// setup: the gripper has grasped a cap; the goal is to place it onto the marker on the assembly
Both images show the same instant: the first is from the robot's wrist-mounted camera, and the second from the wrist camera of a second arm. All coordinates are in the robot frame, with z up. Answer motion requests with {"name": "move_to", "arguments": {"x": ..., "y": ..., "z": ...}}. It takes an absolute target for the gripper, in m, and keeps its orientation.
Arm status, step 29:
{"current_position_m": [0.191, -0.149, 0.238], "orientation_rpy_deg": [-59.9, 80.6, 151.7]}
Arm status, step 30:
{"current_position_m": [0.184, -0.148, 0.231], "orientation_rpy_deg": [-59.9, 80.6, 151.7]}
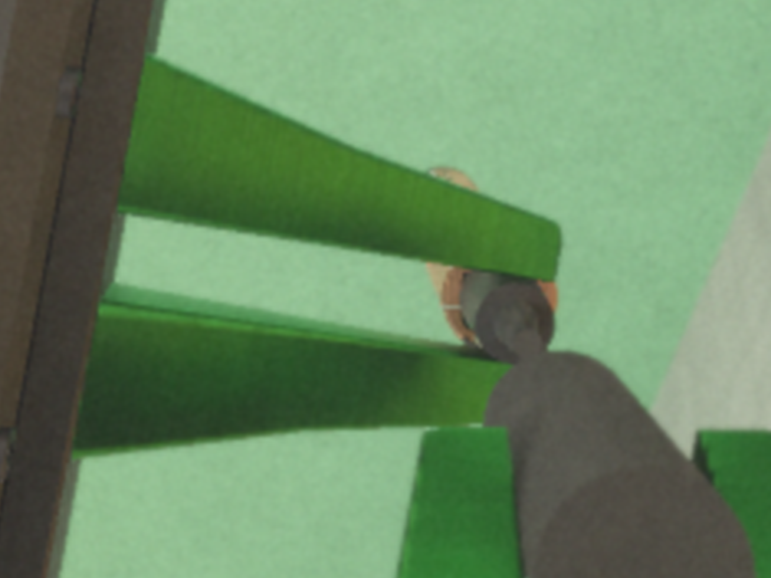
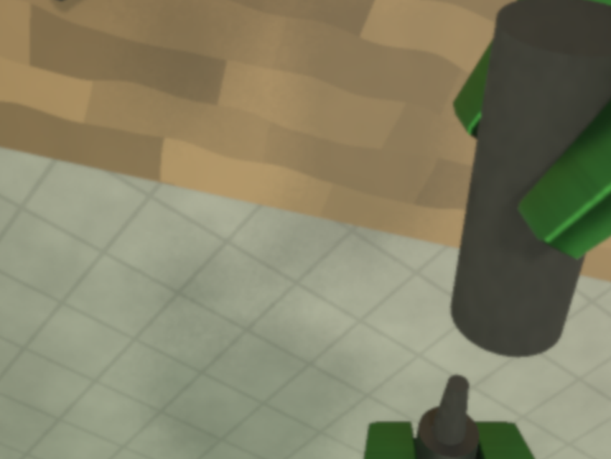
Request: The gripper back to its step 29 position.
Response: {"name": "move_to", "arguments": {"x": 0.191, "y": -0.149, "z": 0.238}}
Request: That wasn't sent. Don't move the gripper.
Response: {"name": "move_to", "arguments": {"x": 0.184, "y": -0.148, "z": 0.231}}
